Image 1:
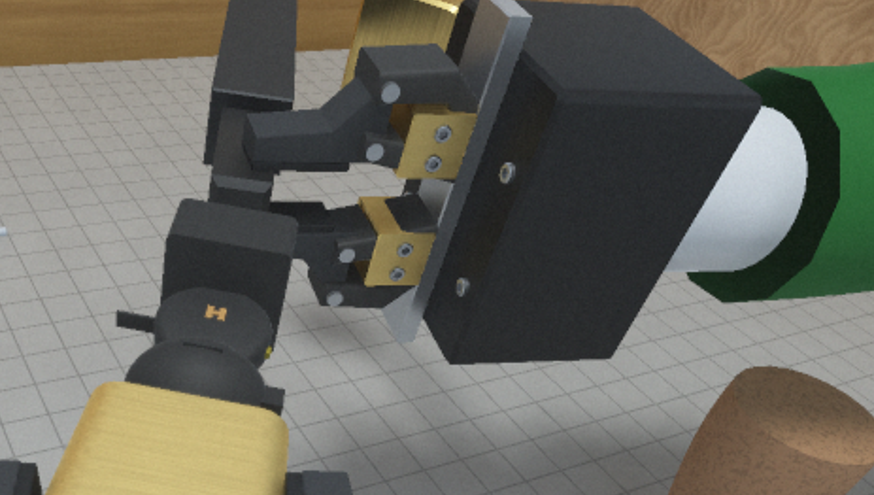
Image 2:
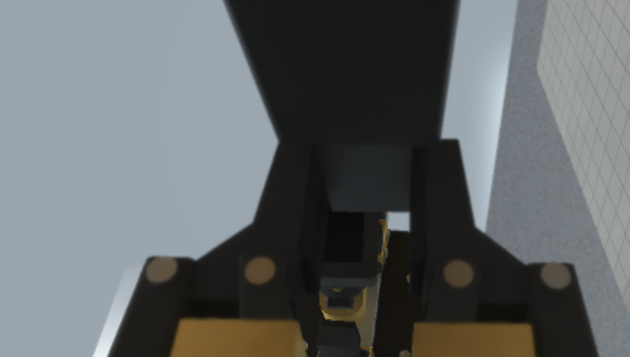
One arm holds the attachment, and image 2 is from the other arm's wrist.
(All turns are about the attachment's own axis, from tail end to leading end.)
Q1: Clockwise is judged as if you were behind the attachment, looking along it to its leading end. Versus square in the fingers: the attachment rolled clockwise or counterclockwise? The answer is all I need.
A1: clockwise
